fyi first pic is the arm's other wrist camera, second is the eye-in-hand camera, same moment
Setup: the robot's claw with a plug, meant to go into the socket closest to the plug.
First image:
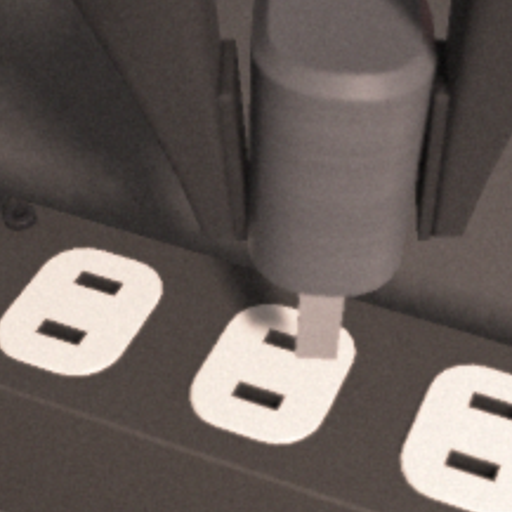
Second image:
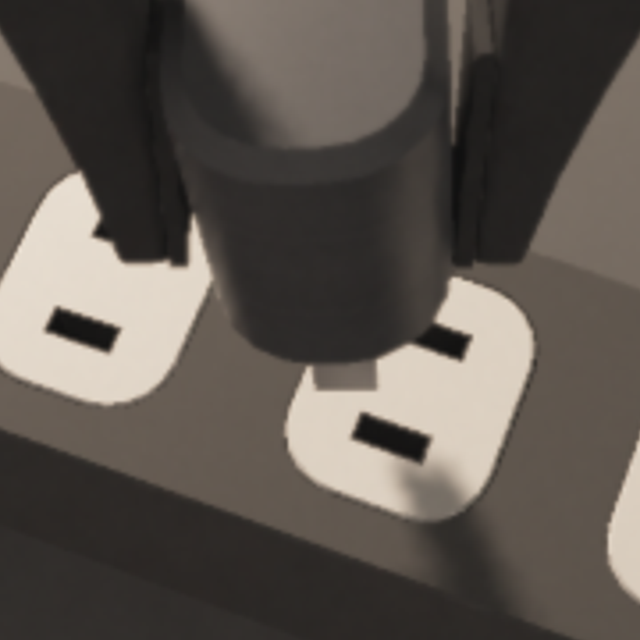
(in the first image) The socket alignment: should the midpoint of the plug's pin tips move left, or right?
left
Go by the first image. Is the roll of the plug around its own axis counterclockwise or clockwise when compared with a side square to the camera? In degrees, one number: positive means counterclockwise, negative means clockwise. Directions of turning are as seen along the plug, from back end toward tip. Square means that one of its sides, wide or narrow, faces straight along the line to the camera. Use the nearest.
3
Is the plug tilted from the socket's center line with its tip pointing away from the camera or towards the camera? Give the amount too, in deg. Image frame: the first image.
1° away
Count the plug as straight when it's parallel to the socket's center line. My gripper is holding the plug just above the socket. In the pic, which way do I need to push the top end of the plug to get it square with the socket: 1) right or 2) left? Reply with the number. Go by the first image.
2
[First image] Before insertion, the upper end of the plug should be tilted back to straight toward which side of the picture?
Left
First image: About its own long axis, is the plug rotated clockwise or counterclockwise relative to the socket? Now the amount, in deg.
21° counterclockwise
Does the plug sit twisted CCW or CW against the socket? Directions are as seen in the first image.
It sits twisted 21° CCW.
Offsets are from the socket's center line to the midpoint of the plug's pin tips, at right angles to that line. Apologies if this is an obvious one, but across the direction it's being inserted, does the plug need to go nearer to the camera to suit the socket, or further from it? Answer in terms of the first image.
further
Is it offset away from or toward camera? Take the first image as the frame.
Toward
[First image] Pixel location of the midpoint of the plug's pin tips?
[316, 325]
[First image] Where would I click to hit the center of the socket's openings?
[273, 368]
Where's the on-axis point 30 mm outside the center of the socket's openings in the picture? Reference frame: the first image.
[269, 229]
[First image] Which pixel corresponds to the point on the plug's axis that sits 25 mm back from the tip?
[327, 201]
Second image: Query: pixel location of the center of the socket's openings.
[412, 386]
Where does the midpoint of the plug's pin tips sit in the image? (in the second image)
[346, 328]
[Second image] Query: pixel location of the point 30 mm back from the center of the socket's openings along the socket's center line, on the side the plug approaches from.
[421, 258]
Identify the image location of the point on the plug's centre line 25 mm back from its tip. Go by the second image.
[329, 204]
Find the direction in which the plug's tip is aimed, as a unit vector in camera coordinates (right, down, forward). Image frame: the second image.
[0.08, 0.28, 0.96]
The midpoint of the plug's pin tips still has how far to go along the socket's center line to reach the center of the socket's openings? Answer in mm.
11.9 mm
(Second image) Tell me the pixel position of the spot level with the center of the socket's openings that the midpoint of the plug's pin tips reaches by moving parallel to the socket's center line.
[347, 374]
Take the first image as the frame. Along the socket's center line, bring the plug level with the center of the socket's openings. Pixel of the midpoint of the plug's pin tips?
[315, 375]
